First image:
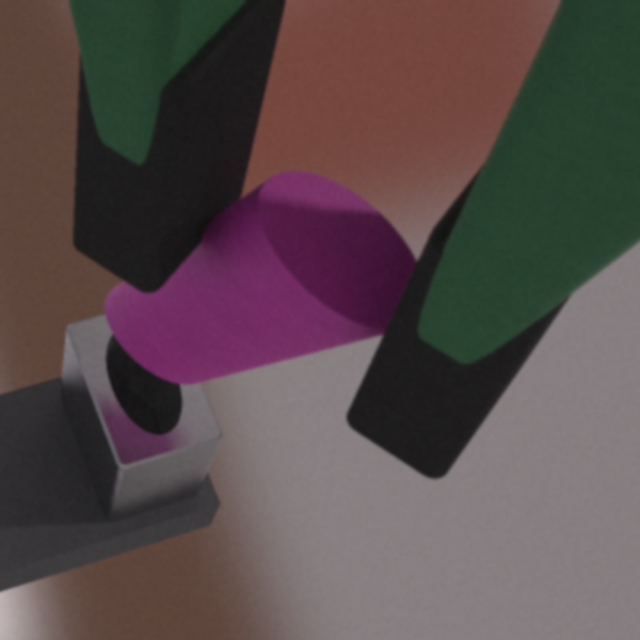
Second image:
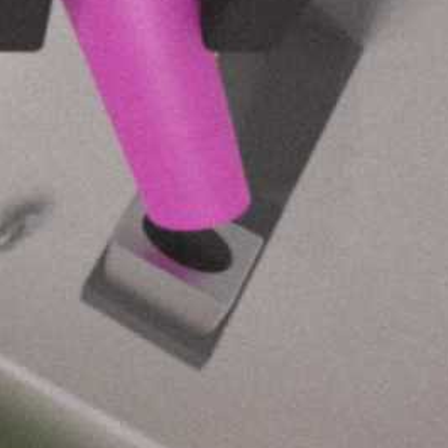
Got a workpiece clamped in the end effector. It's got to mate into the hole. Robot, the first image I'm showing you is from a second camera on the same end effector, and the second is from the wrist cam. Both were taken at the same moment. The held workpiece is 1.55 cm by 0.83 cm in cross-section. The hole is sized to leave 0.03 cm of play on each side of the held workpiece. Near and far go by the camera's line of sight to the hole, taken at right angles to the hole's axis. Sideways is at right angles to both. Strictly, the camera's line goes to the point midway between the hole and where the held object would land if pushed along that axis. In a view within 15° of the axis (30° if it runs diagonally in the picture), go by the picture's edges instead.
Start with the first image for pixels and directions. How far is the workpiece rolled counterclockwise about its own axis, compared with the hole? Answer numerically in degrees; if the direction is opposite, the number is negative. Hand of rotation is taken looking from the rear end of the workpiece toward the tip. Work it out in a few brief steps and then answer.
Across its tip, its midline runs from (110, 293) to (205, 376)
Matched to the hole, that would run from (139, 274) to (176, 396)
So it's rolled about 33° counterclockwise
So: +33
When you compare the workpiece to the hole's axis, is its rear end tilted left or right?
Right
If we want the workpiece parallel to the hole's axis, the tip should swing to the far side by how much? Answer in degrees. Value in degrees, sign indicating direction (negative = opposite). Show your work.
Tip at (158, 335)
50 mm back along its center line: (302, 269)
If it were straight, that would be at (223, 70)
The difference has a component of 152.4 px to the near side
At about 10.17 px/mm, that's 152.4 / 10.17 = 15.0 mm
Its rear end leans asin(15.0 / 50) = 17° that way, so its tip points to the far side
So: -17
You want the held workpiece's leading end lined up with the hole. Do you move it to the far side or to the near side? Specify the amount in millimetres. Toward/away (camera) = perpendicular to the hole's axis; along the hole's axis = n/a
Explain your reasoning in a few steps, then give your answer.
The first image: tip at (158, 335), hole at (143, 379)
The second image: tip at (198, 205), hole at (186, 240)
Let g be the gap along the axis, d the offset away from the first image's camera, and s the offset to the right in the first image
s ≈ 0.4 mm
In the first image it looks 5.6 mm out along the axis: 0.42 g + 0.91 d = 5.6
In the second image it looks 5.6 mm out along the axis: 0.37 g - 0.53 d - 0.76 s = 5.6
Solving: g = 14.9 mm, d = -0.7 mm
So: 0.7 mm to the far side
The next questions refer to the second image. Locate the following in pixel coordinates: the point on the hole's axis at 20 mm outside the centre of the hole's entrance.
(209, 195)
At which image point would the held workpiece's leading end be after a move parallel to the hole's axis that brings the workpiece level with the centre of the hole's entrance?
(182, 237)
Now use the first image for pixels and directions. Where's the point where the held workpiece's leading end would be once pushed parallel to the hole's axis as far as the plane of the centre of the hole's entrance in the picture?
(145, 385)
